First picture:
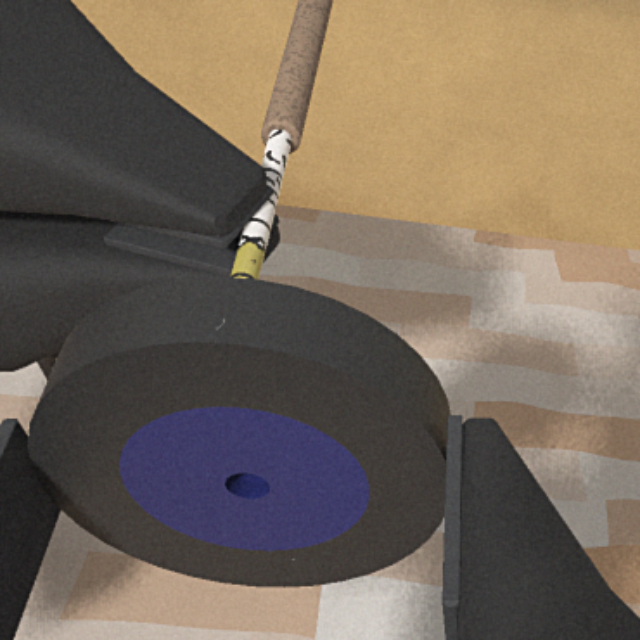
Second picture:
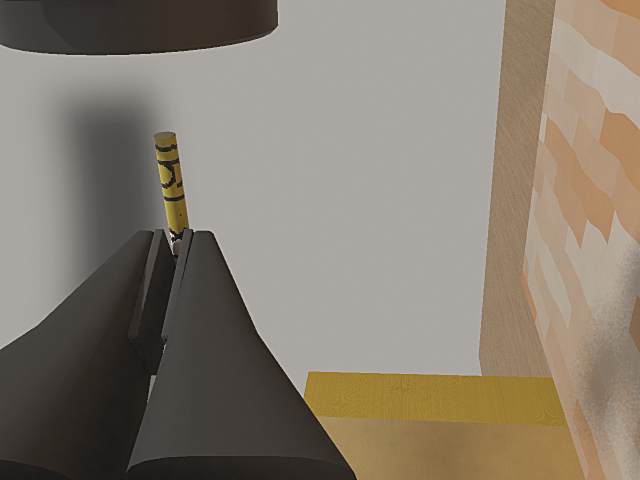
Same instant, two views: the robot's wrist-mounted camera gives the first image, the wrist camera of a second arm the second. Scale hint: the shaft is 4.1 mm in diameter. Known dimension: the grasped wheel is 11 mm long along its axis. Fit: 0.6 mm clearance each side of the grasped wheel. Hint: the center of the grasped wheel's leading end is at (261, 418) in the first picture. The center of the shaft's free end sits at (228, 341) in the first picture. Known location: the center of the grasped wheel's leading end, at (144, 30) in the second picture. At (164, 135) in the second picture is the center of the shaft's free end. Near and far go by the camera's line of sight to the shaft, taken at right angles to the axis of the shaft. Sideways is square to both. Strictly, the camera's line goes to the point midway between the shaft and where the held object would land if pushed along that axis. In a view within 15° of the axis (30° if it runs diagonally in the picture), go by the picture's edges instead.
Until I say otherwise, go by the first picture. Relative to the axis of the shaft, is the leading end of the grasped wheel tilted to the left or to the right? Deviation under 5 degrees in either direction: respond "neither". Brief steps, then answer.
Leading end at (261, 418)
10 mm back along its center line: (248, 481)
If it were straight, that would be at (248, 481)
The difference has a component of 0.0 px to the right
At about 8.48 px/mm, that's 0.0 / 8.48 = 0.0 mm
Its tail end leans asin(0.0 / 10) = 0° that way
=> neither

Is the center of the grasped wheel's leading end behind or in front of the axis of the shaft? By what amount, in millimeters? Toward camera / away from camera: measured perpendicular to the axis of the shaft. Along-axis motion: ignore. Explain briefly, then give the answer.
The first picture: leading end at (261, 418), shaft at (228, 341)
The second picture: leading end at (144, 30), shaft at (164, 135)
Let g be the gap along the axis, d the offset away from the first picture's camera, and s the offset to the right in the first picture
s ≈ 6.5 mm
In the first picture it looks 8.5 mm out along the axis: 0.73 g + 0.68 d - 0.02 s = 8.5
In the second picture it looks 19.1 mm out along the axis: 0.95 g - 0.19 d + 0.24 s = 19.1
Solving: g = 17.3 mm, d = -5.9 mm
=> in front, 5.9 mm

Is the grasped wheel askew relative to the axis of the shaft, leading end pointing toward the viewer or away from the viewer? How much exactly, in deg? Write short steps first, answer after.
Leading end at (261, 418)
10 mm back along its center line: (248, 481)
If it were straight, that would be at (248, 481)
The difference has a component of 0.0 px away from the viewer
At about 4.74 px/mm, that's 0.0 / 4.74 = 0.0 mm
Its tail end leans asin(0.0 / 10) = 0° that way
=> 0 degrees

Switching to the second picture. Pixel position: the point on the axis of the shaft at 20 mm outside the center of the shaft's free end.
(146, 20)

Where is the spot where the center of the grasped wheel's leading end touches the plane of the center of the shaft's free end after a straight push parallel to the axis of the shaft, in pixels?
(159, 121)

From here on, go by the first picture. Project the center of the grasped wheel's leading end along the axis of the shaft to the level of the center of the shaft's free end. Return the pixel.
(280, 325)
